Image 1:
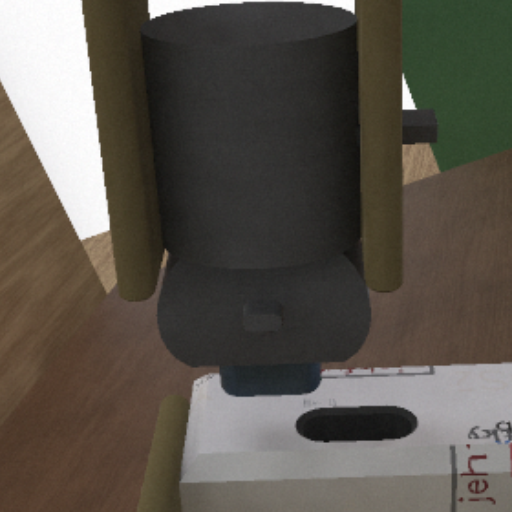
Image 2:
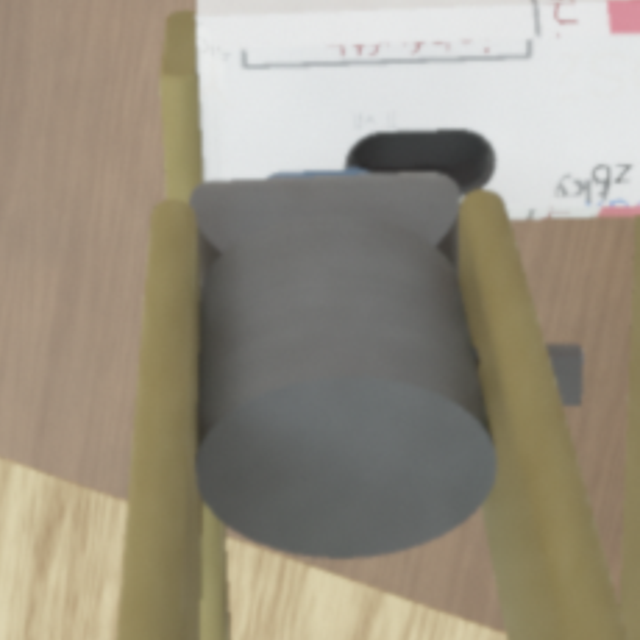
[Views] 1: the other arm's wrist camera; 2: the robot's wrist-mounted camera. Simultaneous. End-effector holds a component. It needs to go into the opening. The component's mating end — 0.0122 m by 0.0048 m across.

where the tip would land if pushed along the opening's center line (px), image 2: [316, 164]
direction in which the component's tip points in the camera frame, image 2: [0.03, -0.42, 0.91]
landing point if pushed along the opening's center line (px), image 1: [273, 424]
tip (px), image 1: [271, 385]

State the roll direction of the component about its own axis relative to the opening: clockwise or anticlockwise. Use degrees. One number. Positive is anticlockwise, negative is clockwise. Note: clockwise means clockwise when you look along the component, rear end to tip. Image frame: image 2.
0.0
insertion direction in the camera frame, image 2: [0.03, -0.41, 0.91]
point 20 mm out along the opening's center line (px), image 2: [441, 266]
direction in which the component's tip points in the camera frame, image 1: [0.04, 0.87, 0.49]
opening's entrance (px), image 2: [420, 164]
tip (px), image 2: [319, 191]
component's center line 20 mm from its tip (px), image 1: [261, 235]
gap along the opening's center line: 5.6 mm
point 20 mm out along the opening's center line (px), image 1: [353, 277]
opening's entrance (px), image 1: [356, 423]

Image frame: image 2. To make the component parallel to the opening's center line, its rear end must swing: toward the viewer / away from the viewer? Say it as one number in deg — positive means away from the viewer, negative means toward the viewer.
-0.4

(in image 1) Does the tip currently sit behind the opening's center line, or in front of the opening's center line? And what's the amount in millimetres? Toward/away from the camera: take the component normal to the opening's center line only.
0.5 mm behind
